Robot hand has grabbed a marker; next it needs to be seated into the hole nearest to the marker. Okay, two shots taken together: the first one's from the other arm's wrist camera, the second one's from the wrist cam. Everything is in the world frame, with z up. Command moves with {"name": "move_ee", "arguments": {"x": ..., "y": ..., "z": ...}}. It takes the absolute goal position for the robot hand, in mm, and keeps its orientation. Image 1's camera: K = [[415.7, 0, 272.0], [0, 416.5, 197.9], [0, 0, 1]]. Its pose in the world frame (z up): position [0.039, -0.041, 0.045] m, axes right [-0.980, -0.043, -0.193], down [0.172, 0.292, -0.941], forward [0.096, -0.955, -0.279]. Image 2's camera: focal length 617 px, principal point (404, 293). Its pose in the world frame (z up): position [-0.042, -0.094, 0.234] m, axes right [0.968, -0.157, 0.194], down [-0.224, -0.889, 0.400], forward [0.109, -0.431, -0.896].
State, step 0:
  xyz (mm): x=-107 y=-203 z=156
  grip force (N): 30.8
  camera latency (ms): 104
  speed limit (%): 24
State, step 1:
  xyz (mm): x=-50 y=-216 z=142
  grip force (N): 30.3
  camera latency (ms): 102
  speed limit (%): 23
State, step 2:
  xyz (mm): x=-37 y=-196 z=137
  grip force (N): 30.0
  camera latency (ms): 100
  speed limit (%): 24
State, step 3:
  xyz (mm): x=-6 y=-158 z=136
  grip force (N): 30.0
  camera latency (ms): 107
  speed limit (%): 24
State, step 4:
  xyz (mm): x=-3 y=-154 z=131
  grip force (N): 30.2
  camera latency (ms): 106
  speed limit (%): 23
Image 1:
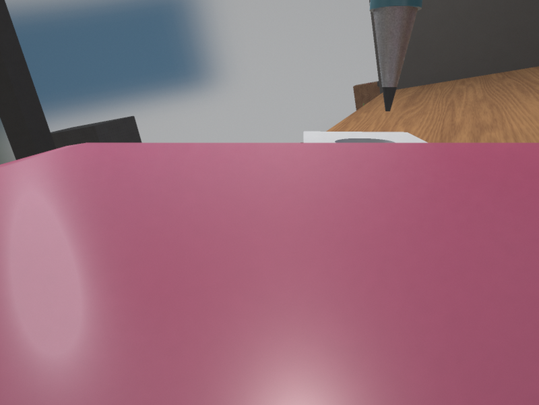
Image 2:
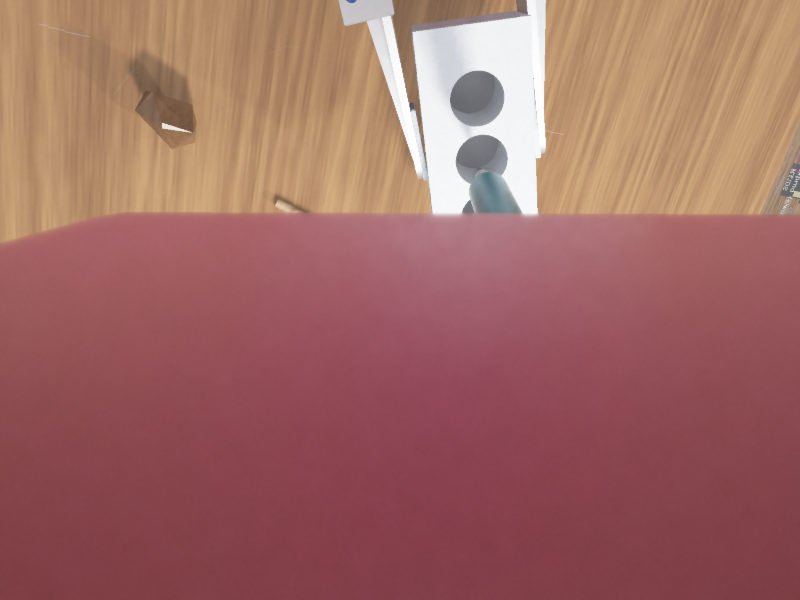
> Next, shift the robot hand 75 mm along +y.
{"name": "move_ee", "arguments": {"x": -3, "y": -79, "z": 131}}
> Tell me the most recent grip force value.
30.2 N
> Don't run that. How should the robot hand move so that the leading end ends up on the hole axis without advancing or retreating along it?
{"name": "move_ee", "arguments": {"x": -1, "y": -154, "z": 131}}
